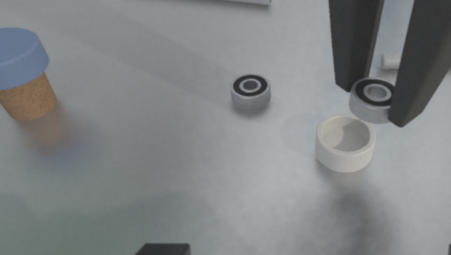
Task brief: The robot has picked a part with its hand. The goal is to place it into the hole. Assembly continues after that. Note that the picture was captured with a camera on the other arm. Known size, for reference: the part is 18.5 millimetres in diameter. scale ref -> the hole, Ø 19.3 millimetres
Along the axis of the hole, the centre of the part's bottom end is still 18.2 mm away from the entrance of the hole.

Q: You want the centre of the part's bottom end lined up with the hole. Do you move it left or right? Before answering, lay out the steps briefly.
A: Leading end at (374, 106), hole at (345, 132)
Gap along the axis ≈ 18.2 mm
Pushed straight in, it lands at (367, 140)
Its miss has a component of 22.3 px right
Scale that way ≈ 2.52 px/mm
Offset = 22.3 / 2.52 = 8.8 mm
=> left
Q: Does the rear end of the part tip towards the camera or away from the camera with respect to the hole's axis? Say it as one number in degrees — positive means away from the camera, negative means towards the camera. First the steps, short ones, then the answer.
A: If it were straight, the part would be seen about 49° from end-on
It's seen about 51° from end-on
Its rear end leans 51 - 49 = 2° away from the camera, so its leading end points towards the camera
=> 2
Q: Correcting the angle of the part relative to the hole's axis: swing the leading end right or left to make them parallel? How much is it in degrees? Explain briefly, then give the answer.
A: Leading end at (374, 106)
10 mm back along its center line: (379, 84)
If it were straight, that would be at (378, 85)
The difference has a component of 0.6 px right
At about 2.92 px/mm, that's 0.6 / 2.92 = 0.2 mm
Its rear end leans asin(0.2 / 10) = 1° that way, so its leading end points left
=> right, 1°
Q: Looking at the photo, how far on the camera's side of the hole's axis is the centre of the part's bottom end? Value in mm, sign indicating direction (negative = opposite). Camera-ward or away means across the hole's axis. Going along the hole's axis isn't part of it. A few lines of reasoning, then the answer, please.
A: Leading end at (374, 106), hole at (345, 132)
Gap along the axis ≈ 18.2 mm
Pushed straight in, it lands at (367, 140)
Its miss has a component of 4.1 px towards the camera
Scale that way ≈ 1.8 px/mm
Offset = 4.1 / 1.8 = 2.3 mm
=> 2.3
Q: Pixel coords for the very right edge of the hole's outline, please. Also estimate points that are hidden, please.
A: (369, 136)
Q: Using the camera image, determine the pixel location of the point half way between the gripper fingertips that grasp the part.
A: (376, 100)
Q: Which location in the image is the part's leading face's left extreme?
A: (348, 102)
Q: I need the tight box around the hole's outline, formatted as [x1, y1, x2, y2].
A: [322, 116, 369, 150]
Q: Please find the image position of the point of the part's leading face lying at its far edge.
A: (376, 91)
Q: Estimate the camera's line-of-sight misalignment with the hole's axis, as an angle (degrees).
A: 44°
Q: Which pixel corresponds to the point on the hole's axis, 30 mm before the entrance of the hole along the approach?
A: (354, 73)
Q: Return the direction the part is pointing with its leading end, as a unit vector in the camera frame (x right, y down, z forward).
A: [-0.08, 0.73, 0.68]
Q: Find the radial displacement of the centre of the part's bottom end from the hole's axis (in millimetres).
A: 9.1 mm
